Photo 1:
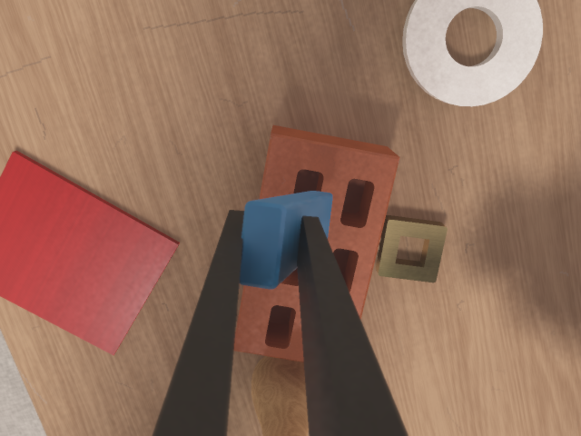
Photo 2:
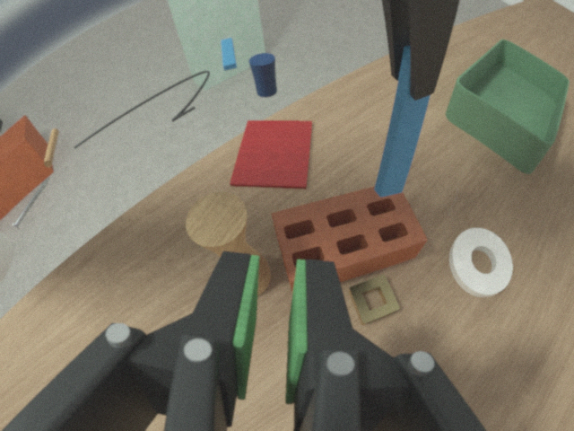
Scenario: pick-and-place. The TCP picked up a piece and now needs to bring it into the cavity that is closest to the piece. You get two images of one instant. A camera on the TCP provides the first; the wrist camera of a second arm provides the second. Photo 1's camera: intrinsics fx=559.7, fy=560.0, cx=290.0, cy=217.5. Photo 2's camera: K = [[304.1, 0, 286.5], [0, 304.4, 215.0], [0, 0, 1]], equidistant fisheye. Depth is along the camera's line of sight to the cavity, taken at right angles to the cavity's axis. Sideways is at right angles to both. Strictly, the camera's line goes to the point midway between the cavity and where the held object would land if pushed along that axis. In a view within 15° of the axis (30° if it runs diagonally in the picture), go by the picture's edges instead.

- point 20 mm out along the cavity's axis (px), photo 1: [308, 207]
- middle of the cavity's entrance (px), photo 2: [381, 206]
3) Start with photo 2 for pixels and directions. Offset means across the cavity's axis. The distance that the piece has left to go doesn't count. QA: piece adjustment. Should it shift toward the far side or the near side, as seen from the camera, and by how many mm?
Far side, 3.9 mm
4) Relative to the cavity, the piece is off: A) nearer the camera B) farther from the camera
A
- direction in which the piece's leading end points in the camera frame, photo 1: [0.18, -0.07, 0.98]
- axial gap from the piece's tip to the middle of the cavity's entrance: 23.3 mm
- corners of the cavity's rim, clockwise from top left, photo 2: [365, 204], [390, 197], [396, 209], [371, 216]
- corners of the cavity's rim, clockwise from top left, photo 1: [298, 168], [324, 173], [315, 220], [289, 215]
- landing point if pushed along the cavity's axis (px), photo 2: [381, 212]
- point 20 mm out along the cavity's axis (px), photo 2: [386, 189]
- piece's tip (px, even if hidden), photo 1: [318, 215]
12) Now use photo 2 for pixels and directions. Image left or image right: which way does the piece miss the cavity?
Image right
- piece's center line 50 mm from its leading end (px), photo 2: [408, 115]
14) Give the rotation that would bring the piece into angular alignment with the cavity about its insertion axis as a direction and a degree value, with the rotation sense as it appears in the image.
clockwise 5 deg
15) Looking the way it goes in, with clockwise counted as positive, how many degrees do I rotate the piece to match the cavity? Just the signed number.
+5
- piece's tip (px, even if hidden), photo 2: [388, 191]
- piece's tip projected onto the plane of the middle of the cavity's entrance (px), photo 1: [315, 200]
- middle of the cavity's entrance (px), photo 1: [306, 194]
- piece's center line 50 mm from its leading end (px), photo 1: [292, 229]
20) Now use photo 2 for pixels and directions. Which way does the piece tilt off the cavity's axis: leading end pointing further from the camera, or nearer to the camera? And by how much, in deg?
nearer, 15°
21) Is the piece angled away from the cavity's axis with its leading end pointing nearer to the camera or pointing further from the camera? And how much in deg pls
nearer, 15°
